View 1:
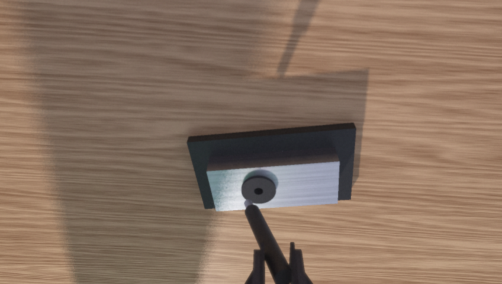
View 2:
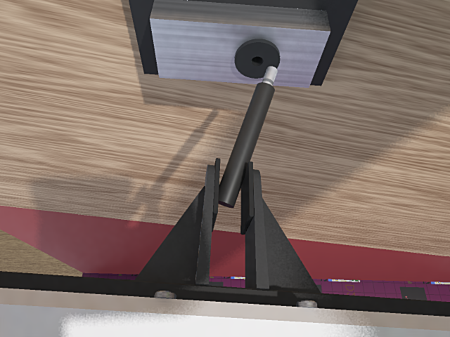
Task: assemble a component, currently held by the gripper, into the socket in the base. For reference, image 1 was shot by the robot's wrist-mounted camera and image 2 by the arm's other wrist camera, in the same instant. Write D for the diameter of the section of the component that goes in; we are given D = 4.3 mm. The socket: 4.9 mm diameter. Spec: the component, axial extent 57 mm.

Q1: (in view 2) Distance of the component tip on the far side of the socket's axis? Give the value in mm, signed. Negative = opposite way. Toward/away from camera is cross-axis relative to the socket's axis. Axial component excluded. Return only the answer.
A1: -1
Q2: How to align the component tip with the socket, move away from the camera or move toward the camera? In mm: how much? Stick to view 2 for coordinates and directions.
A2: Away, 1 mm
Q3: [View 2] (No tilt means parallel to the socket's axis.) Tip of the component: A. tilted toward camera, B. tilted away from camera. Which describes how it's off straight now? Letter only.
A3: A
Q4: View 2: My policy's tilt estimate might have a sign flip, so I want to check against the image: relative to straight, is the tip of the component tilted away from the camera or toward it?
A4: The tip is tilted toward the camera.
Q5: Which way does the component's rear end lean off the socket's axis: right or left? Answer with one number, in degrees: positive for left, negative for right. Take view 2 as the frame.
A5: 19.0
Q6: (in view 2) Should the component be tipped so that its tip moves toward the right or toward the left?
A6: Its tip should move toward the left.
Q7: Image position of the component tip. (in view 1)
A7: [247, 202]
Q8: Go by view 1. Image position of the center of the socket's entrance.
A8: [258, 191]
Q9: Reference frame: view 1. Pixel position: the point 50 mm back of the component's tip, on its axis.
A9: [277, 265]
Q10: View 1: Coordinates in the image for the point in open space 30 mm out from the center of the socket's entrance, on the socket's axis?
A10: [258, 236]
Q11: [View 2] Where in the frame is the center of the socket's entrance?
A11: [257, 61]
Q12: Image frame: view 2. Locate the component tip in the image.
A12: [272, 69]
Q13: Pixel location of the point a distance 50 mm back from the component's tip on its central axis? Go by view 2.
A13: [230, 185]
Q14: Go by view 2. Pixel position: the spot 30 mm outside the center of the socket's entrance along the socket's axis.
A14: [258, 118]
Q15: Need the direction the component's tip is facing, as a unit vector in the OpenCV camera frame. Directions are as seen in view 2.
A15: [0.34, -0.90, 0.27]
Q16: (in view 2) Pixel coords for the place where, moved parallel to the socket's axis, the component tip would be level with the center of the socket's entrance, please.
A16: [271, 58]
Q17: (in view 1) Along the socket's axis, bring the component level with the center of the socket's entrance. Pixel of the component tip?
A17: [248, 194]
